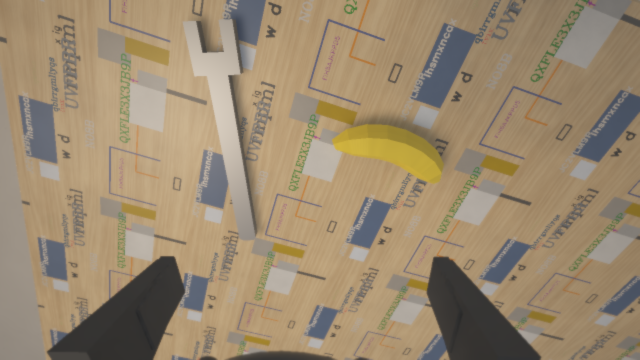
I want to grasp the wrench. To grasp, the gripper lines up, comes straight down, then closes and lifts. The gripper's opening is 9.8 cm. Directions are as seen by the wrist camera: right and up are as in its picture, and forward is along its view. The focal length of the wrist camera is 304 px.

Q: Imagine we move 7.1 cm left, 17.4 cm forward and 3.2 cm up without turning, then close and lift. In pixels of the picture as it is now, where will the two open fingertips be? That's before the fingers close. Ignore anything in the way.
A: [189, 185] and [290, 185]

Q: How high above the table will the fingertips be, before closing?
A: 0.6 cm

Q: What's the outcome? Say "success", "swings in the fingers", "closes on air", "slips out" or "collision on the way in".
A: success
